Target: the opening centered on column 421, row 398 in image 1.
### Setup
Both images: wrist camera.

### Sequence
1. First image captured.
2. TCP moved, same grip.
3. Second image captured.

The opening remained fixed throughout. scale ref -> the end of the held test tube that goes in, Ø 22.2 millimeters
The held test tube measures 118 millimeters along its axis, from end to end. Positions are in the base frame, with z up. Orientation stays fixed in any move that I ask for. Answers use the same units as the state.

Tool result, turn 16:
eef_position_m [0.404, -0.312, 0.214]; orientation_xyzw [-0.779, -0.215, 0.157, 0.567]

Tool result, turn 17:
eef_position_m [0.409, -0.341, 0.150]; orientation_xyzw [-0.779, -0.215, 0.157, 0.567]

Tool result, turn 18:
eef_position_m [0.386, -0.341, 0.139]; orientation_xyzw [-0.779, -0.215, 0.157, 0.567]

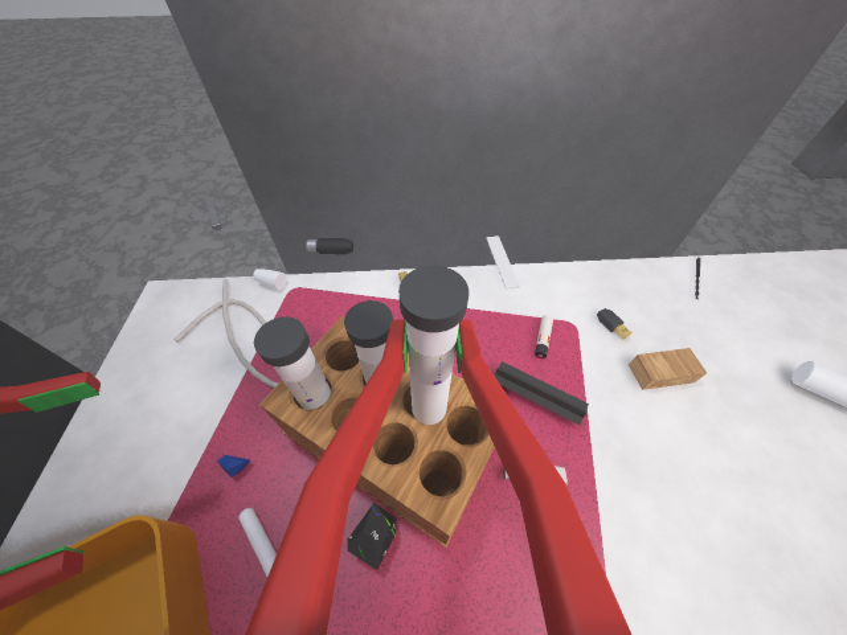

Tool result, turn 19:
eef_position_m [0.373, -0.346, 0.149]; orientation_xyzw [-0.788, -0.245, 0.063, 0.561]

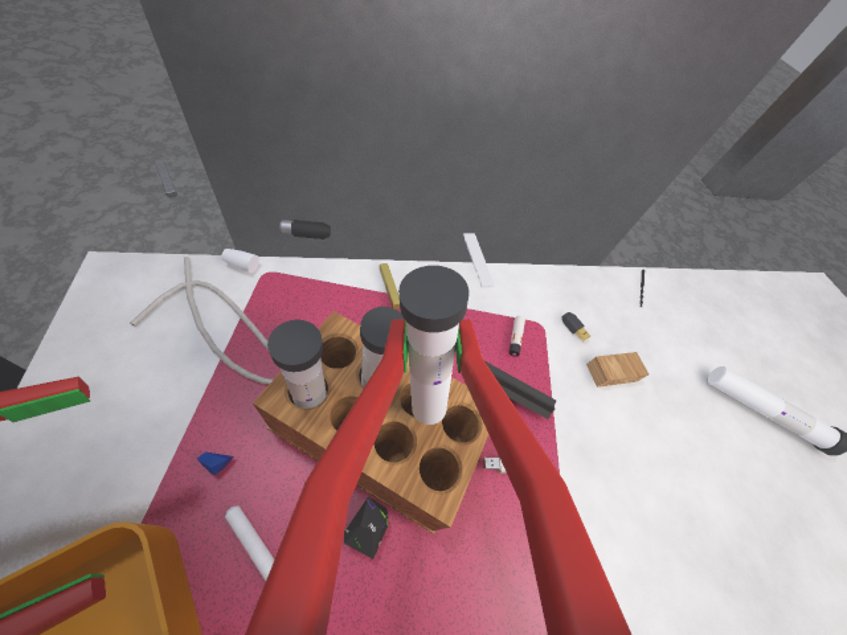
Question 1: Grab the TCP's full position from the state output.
[0.373, -0.346, 0.149]
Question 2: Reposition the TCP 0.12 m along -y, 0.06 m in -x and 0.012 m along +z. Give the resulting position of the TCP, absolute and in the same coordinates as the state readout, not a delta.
[0.313, -0.466, 0.161]
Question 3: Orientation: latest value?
[-0.788, -0.245, 0.063, 0.561]
